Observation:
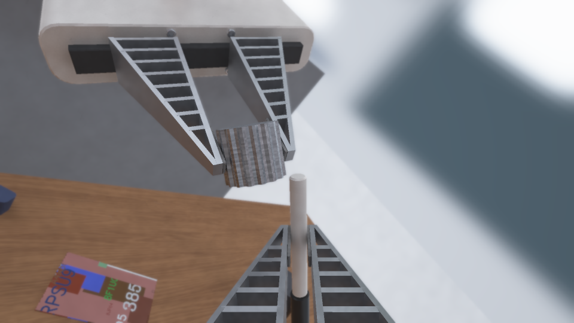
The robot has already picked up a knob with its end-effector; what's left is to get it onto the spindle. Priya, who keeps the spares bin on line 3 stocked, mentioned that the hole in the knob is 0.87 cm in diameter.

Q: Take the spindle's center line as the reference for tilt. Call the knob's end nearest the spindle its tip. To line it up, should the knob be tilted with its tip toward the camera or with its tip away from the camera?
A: Tilt it 10° with its tip away from the camera.
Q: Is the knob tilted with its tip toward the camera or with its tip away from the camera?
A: It's tilted 10° with its tip toward the camera.
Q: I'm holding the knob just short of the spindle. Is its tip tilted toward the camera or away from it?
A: Toward the camera.
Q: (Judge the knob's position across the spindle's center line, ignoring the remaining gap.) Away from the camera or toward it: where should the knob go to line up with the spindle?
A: Away from it
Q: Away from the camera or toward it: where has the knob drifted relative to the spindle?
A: Toward it
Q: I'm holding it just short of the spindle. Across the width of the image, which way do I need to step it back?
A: To the right.
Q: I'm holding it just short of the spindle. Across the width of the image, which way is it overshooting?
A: To the left.
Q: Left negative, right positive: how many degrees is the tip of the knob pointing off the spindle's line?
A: 7°
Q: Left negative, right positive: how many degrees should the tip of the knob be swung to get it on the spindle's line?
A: -7°
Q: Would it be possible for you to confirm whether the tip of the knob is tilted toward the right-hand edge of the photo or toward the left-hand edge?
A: It is tilted toward the right-hand edge.
